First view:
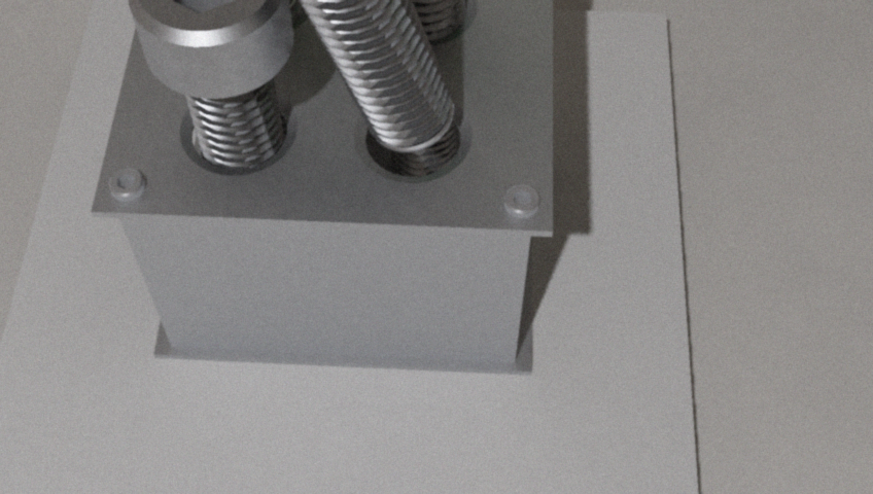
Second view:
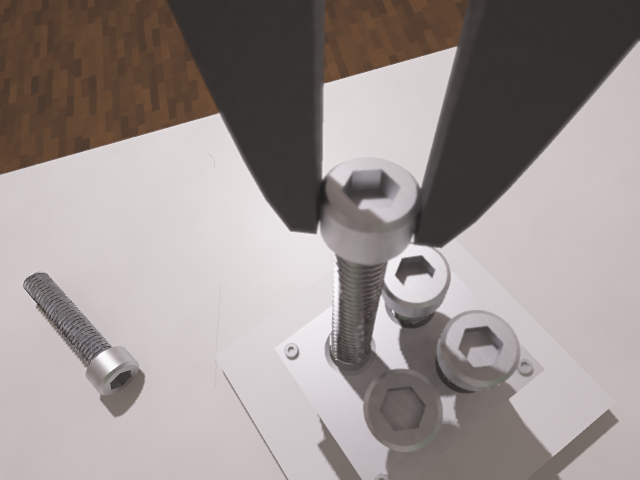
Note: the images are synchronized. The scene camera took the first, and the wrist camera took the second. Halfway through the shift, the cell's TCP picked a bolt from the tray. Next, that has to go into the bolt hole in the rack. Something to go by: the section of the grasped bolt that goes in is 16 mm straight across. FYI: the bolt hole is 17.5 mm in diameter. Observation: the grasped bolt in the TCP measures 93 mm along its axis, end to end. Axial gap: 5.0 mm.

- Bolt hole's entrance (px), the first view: (413, 134)
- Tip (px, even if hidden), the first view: (412, 116)
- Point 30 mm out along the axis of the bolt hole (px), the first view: (410, 21)
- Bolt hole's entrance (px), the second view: (350, 349)
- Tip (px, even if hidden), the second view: (349, 347)
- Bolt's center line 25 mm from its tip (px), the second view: (353, 318)
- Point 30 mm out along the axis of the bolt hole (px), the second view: (343, 332)
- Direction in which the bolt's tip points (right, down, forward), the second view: [0.00, 0.59, 0.81]
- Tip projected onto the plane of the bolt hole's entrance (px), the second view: (350, 349)
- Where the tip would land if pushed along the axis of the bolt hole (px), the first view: (412, 133)
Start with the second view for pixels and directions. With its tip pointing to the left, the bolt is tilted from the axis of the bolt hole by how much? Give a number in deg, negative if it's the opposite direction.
8
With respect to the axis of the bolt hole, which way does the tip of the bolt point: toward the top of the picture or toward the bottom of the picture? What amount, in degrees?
12° down
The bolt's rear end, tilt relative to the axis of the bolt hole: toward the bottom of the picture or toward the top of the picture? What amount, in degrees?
12° up
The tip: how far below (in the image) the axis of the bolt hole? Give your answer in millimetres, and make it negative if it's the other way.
0.2
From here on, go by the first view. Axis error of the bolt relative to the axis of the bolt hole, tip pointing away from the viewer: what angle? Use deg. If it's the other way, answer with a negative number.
4
